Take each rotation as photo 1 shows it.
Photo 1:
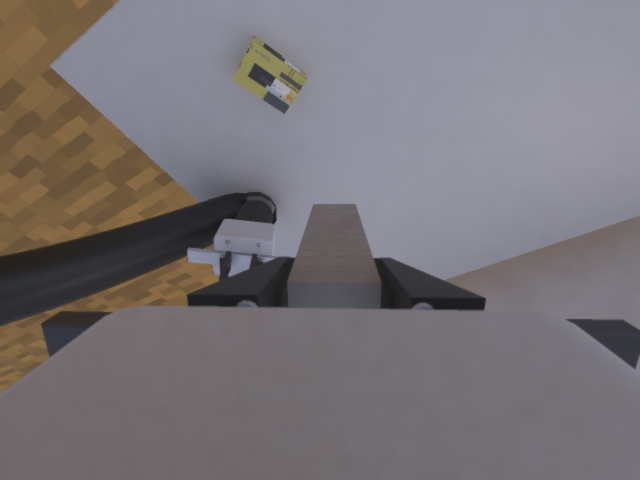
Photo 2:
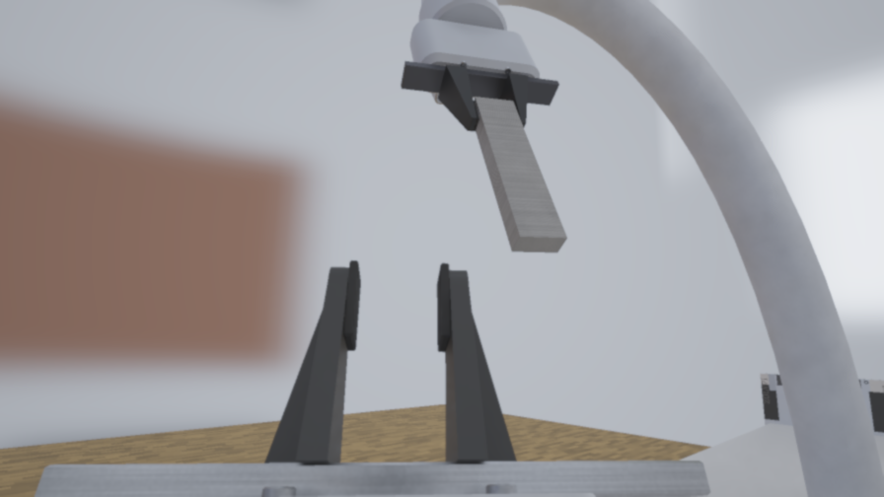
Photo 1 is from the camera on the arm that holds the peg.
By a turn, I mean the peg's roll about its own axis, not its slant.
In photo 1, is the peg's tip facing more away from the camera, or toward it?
Away
